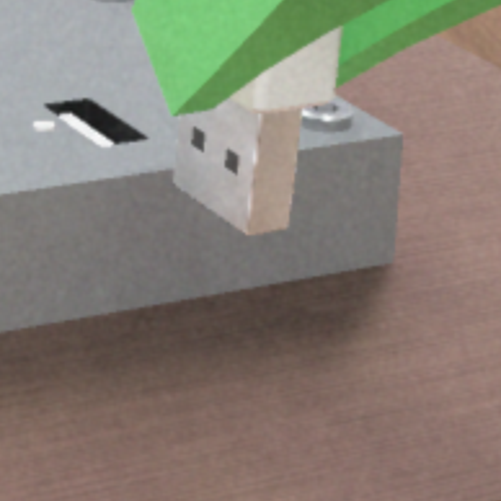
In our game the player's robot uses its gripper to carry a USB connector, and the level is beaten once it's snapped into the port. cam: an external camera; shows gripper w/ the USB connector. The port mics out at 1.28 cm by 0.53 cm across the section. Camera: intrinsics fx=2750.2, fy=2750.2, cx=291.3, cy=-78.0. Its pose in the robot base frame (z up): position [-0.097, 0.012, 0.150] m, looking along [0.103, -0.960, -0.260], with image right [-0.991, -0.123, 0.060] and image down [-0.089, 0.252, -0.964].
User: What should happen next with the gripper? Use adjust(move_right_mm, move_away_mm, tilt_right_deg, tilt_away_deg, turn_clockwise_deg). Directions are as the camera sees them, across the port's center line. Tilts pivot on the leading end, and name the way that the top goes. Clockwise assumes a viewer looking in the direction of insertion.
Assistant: adjust(-12.6, 22.3, -3, 2, 4)
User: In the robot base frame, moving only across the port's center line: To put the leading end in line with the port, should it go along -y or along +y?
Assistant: -y
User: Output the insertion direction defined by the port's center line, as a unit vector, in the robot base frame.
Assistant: [0.00, 0.00, -1.00]
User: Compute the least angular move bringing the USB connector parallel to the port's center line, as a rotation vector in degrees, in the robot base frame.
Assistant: [1, 3, 0]
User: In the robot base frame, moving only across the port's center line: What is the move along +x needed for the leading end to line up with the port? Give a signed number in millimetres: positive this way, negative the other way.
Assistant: 15.8
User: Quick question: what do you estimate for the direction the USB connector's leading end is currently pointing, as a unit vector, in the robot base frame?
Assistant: [0.06, -0.02, -1.00]
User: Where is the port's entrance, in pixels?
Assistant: [95, 121]
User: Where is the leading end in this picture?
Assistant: [229, 207]
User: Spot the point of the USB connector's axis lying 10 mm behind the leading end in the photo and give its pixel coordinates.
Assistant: [241, 100]
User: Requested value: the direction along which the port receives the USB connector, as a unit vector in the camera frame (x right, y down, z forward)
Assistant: [-0.06, 0.96, 0.26]
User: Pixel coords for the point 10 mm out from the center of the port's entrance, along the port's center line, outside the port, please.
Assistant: [99, 21]
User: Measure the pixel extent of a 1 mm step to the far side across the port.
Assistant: 3.5
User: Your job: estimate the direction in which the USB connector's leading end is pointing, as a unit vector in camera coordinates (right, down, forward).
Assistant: [-0.11, 0.95, 0.29]
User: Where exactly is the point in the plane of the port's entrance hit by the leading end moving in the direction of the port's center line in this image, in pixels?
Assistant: [229, 212]
